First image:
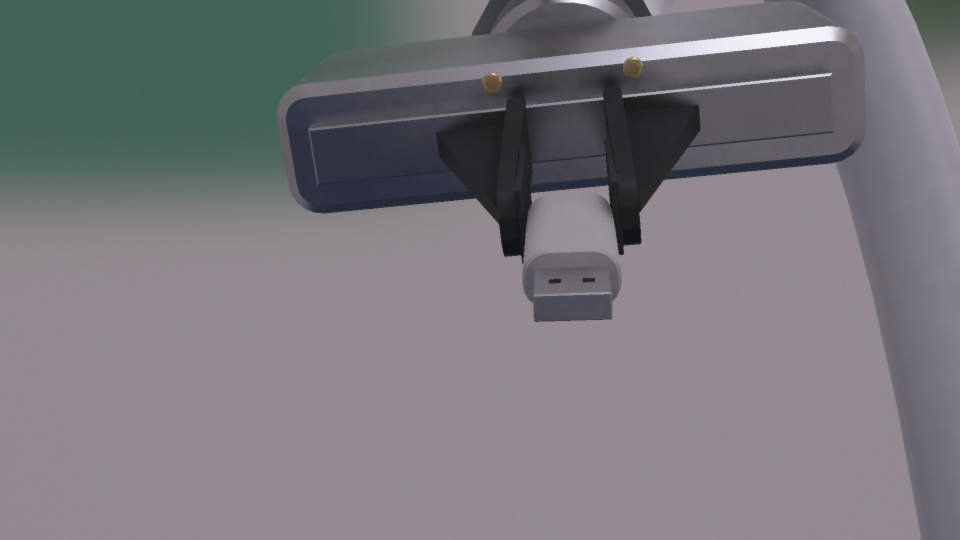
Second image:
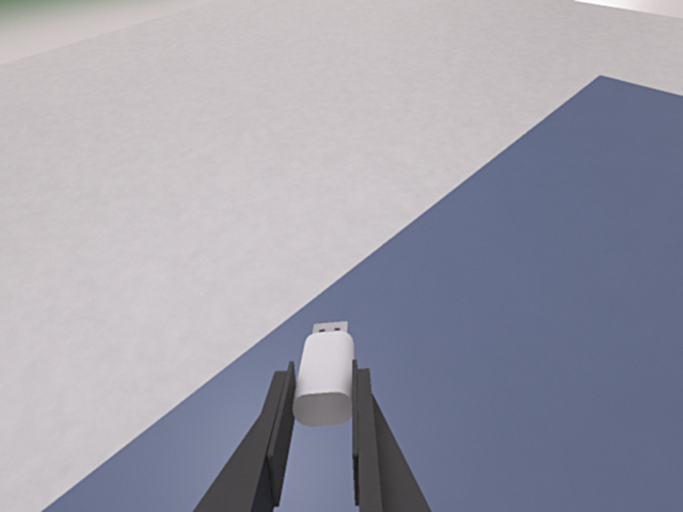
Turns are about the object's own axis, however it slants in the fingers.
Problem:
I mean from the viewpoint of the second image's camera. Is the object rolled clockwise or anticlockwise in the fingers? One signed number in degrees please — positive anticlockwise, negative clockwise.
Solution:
4

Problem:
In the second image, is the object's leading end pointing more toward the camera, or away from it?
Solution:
Away

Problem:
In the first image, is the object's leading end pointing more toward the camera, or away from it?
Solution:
Toward
